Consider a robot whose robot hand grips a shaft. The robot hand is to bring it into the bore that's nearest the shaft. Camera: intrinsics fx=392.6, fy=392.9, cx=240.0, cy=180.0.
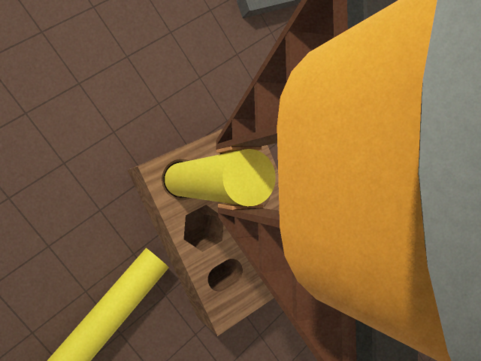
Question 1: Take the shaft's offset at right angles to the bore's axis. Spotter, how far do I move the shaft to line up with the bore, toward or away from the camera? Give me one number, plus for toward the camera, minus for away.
-1.0 mm

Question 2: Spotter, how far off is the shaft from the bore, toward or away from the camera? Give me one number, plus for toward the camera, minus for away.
+1.0 mm

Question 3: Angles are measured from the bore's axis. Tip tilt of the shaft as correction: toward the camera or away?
As correction, the tip should be tilted 3° toward the camera.

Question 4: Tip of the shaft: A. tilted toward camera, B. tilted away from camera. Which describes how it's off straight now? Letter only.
B
